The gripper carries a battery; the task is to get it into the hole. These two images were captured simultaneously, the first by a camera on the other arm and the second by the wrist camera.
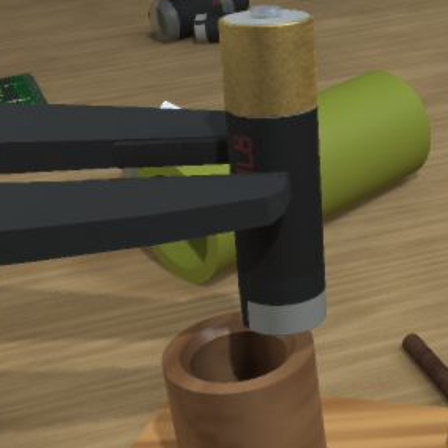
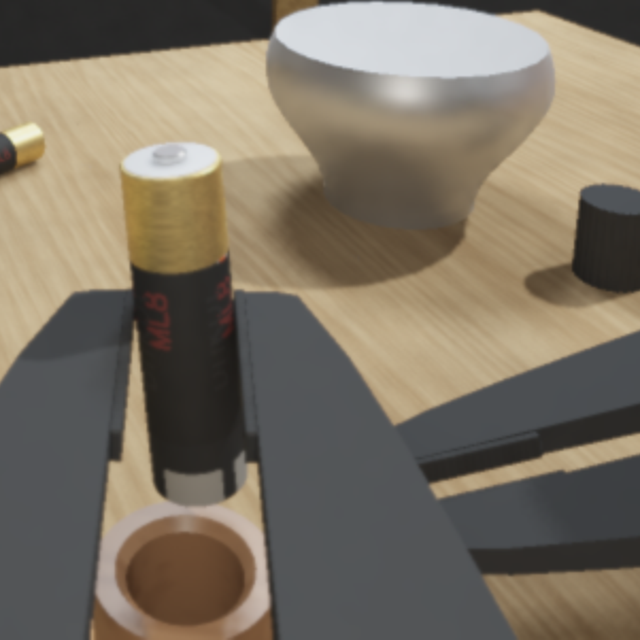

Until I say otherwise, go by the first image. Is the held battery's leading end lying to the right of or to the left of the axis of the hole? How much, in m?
right, 0.0085 m

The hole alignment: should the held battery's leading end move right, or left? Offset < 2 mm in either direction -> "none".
left

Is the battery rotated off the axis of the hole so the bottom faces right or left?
left

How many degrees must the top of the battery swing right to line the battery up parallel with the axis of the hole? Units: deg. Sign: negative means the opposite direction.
-4

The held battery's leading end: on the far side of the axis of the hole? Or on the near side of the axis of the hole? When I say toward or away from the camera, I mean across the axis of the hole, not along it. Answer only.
near side

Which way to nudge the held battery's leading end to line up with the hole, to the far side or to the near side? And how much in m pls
far side, 0.0045 m

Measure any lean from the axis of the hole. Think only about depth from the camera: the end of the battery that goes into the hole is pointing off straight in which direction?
Toward the camera
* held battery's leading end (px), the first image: (284, 317)
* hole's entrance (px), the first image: (237, 349)
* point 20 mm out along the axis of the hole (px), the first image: (221, 246)
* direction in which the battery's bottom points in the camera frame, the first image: [0.03, 0.94, 0.35]
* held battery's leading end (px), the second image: (200, 476)
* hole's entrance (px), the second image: (185, 566)
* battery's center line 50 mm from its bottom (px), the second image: (170, 159)
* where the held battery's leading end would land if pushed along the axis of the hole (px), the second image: (199, 518)
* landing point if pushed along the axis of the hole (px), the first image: (289, 355)
